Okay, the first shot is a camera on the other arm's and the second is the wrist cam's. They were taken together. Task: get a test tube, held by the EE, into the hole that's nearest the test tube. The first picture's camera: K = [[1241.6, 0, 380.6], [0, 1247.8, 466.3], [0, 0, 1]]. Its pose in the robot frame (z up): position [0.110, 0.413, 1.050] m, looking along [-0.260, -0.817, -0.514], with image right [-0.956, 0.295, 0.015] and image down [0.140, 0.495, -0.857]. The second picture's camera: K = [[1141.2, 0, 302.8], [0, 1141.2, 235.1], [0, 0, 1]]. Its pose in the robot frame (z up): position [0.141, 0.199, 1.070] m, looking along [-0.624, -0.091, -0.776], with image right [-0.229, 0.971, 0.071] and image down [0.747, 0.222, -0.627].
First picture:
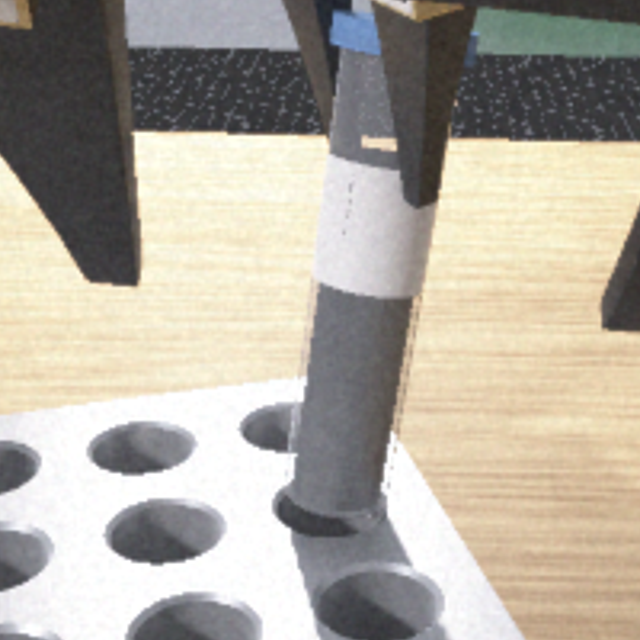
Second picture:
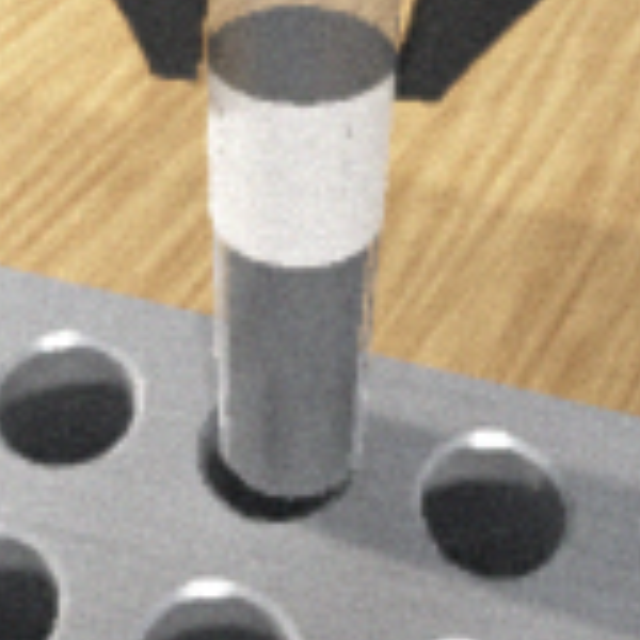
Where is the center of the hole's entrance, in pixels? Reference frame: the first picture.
[330, 504]
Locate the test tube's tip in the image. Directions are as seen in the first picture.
[335, 497]
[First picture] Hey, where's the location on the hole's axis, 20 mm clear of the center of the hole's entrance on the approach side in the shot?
[329, 426]
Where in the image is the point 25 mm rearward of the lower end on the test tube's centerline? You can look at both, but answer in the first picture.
[350, 392]
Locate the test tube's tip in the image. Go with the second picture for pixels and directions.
[291, 442]
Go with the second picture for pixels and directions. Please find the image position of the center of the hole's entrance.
[276, 451]
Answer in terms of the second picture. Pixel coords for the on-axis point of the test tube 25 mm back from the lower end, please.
[294, 336]
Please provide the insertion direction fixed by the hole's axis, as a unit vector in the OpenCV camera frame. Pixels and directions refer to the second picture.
[-0.07, 0.63, 0.78]
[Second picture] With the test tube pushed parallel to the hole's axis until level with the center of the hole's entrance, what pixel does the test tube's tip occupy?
[290, 452]
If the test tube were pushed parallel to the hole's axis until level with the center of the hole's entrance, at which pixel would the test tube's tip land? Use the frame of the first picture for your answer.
[335, 509]
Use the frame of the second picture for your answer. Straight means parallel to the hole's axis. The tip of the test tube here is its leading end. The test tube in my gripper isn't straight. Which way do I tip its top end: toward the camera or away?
Toward the camera.
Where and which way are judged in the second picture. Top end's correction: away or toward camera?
toward
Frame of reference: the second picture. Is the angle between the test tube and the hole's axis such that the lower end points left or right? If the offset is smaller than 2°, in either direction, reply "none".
Right
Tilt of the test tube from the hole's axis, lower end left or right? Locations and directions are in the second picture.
Right
